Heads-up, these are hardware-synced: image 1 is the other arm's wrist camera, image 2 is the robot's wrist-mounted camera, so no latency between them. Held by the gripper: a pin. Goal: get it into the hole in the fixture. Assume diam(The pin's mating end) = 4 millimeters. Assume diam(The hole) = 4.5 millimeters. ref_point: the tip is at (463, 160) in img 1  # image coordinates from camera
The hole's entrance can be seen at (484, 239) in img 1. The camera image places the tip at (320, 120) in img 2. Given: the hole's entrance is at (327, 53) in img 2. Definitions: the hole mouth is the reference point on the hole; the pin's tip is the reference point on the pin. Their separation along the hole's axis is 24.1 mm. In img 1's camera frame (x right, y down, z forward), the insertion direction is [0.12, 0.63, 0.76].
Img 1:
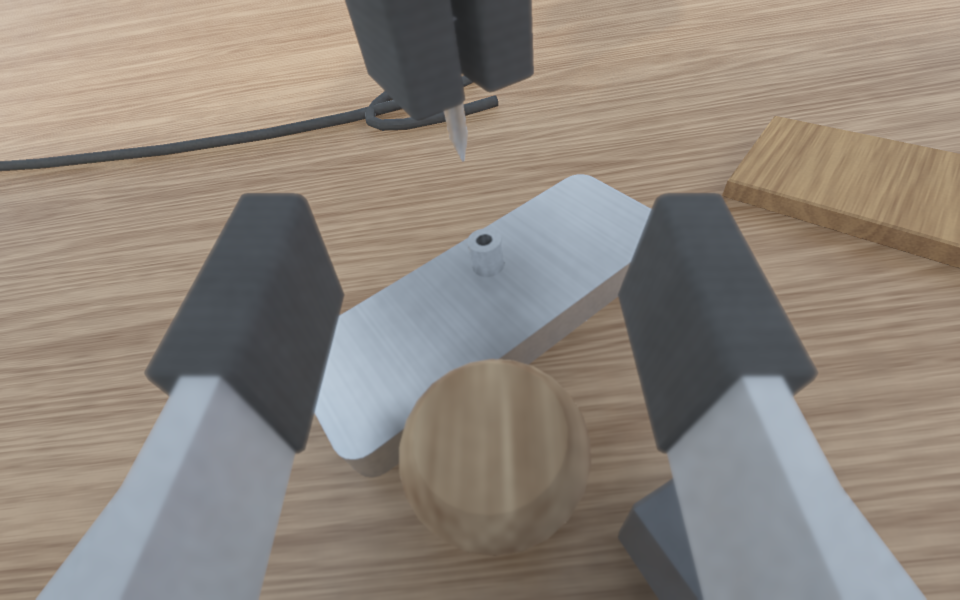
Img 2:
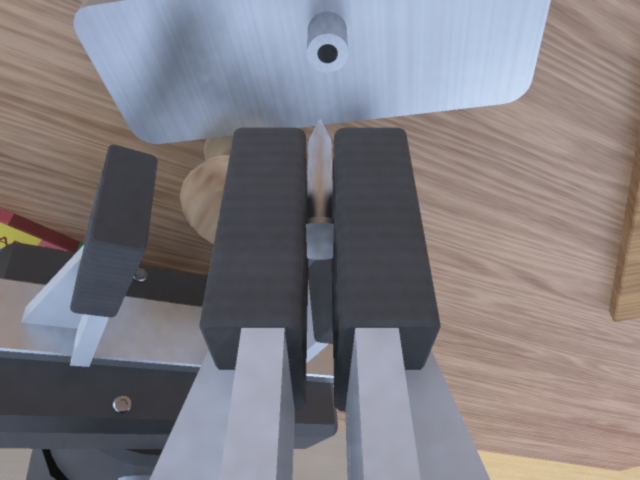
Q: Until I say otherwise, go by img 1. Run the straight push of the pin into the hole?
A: Not yet. Move the pin 2 mm right. Then push it straight in.
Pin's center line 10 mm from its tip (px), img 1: (455, 117)
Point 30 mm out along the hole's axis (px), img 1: (467, 134)
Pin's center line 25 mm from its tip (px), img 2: (320, 225)
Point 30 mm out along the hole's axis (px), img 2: (329, 145)
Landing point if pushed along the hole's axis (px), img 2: (320, 50)
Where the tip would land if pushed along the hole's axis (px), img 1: (477, 241)
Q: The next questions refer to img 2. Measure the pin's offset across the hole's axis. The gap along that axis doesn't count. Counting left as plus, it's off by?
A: 2 mm
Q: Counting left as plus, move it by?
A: -2 mm
